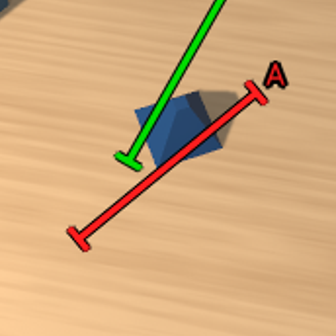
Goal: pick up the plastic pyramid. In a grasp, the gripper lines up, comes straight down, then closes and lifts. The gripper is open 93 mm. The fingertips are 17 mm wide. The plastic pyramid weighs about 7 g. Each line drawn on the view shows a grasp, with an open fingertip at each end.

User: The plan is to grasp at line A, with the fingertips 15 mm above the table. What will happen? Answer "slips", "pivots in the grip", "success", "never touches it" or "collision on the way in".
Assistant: slips
